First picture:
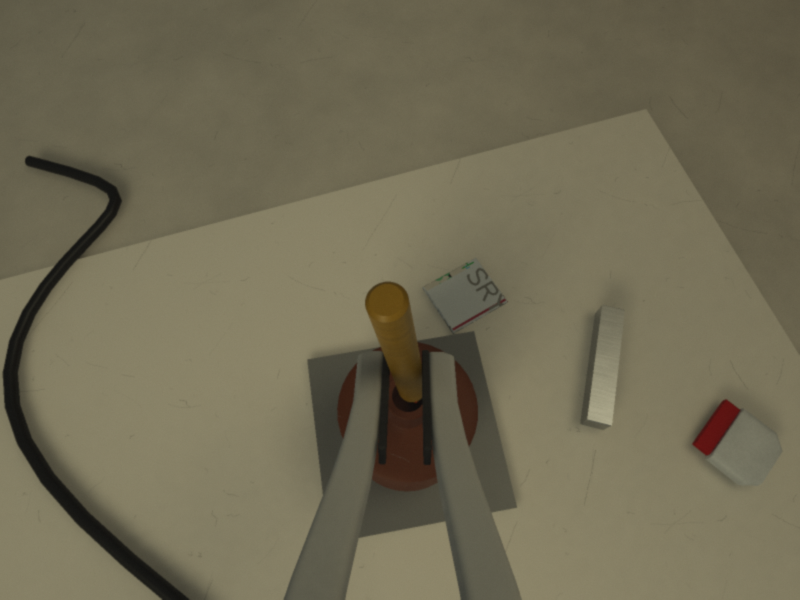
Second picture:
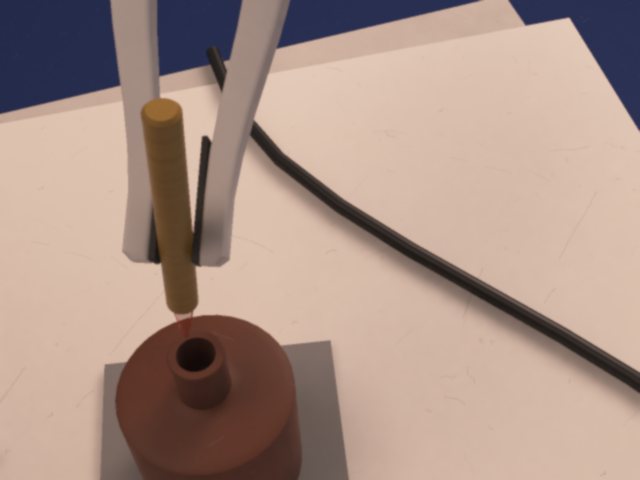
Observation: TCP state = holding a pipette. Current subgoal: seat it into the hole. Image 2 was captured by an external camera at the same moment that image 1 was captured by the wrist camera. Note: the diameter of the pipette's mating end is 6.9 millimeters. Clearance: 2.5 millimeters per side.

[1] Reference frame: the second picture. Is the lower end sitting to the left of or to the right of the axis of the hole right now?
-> left
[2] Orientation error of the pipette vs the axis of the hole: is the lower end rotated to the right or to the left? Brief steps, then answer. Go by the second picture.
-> Lower end at (186,335)
50 mm back along its center line: (174,230)
If it were straight, that would be at (157,230)
The difference has a component of 16.5 px to the right
At about 4.06 px/mm, that's 16.5 / 4.06 = 4.1 mm
Its tail end leans asin(4.1 / 50) = 5° that way, so its lower end points to the left
=> left
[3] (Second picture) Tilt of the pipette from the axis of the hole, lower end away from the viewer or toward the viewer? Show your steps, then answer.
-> Lower end at (186,335)
50 mm back along its center line: (174,230)
If it were straight, that would be at (157,230)
The difference has a component of 4.5 px toward the viewer
At about 3.11 px/mm, that's 4.5 / 3.11 = 1.4 mm
Its tail end leans asin(1.4 / 50) = 2° that way, so its lower end points away from the viewer
=> away
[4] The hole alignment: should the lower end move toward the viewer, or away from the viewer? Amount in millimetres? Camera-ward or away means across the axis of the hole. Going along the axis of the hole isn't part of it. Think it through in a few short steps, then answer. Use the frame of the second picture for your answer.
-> The second picture: lower end at (186,335), hole at (195,354)
The first picture: lower end at (415,400), hole at (408,395)
Let g be the gap along the axis, d the offset away from the second picture's camera, and s the offset to the right in the second picture
s ≈ -1.3 mm
In the second picture it looks 6.0 mm out along the axis: 0.53 g + 0.85 d = 6.0
In the first picture it looks -1.6 mm out along the axis: 0.23 g - 0.89 d - 0.4 s = -1.6
Solving: g = 5.3 mm, d = 3.8 mm
=> 3.8 mm toward
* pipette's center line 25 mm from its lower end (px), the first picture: (410,383)
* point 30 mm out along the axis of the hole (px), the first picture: (409,373)
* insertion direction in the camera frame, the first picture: [0.01, 0.39, 0.92]
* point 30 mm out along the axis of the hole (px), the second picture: (180,297)
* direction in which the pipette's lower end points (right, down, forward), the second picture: [-0.05, 0.60, 0.80]
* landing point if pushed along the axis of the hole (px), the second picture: (188,345)
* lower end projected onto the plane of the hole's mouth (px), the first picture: (415,404)
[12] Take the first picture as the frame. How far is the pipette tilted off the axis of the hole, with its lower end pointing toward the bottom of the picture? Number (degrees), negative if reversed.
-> 0
